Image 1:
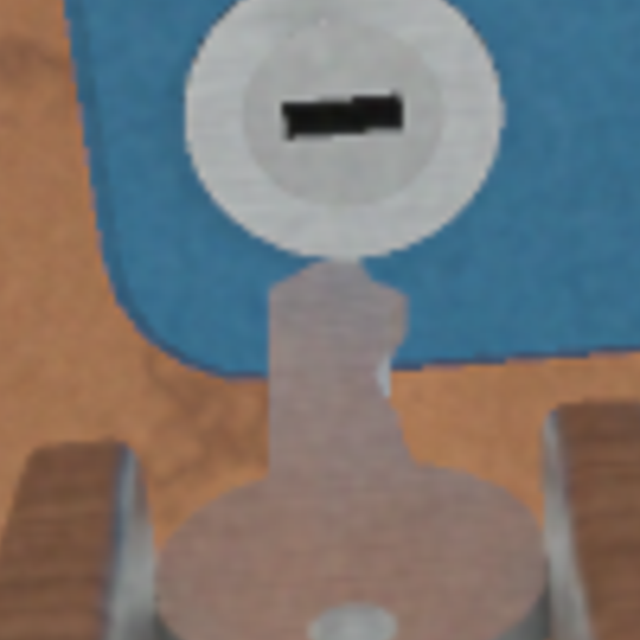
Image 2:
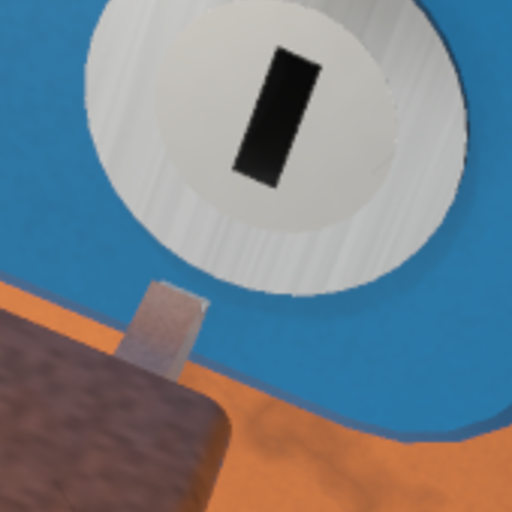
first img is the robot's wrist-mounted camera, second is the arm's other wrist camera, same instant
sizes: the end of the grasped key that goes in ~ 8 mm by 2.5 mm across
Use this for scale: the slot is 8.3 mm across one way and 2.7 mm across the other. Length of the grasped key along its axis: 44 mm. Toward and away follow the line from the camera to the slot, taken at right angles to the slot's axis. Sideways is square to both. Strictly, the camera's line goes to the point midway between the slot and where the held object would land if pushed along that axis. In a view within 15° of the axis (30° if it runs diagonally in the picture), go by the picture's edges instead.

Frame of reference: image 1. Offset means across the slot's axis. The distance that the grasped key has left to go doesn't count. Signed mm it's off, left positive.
1 mm
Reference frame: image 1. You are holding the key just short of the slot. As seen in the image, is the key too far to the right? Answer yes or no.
No
